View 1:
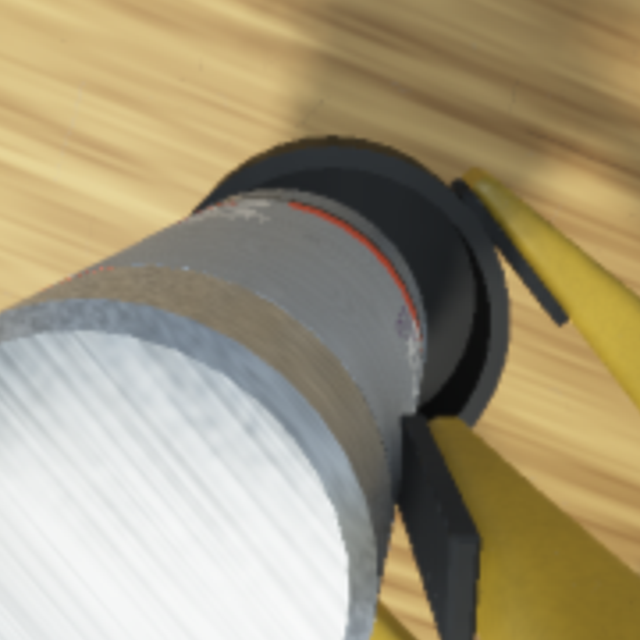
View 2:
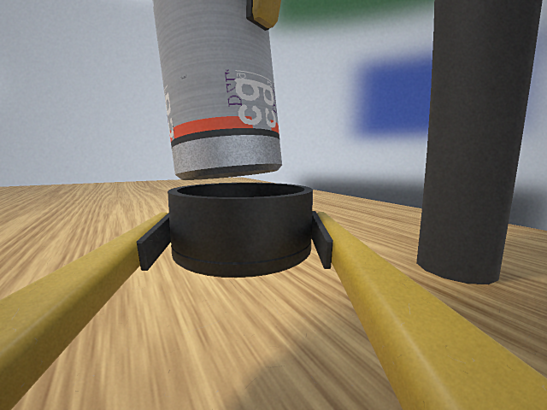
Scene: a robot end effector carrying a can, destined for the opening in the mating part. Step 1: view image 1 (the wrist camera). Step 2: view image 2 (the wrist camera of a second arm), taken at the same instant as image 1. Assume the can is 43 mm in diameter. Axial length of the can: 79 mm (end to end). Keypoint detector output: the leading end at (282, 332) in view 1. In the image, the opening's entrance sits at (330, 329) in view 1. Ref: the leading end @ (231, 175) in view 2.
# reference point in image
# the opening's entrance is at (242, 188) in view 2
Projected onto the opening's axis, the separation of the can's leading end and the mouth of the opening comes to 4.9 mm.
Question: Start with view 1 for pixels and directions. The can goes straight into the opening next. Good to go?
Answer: Not yet. Swing the can's back end 8° right, pivoting on its leading end. Move the can 7.2 mm right. Then guide it straight in.
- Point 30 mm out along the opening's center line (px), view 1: (330, 387)
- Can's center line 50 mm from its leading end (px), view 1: (195, 447)
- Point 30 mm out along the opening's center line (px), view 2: (241, 109)
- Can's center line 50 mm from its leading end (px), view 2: (216, 50)
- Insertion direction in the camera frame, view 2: [0.00, 0.99, 0.16]
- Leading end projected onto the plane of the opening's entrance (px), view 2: (231, 187)
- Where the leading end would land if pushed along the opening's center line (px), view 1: (283, 325)
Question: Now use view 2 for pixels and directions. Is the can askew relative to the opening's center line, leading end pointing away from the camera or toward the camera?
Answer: Toward
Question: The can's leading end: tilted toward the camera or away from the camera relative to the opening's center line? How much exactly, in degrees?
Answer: Toward, 6°
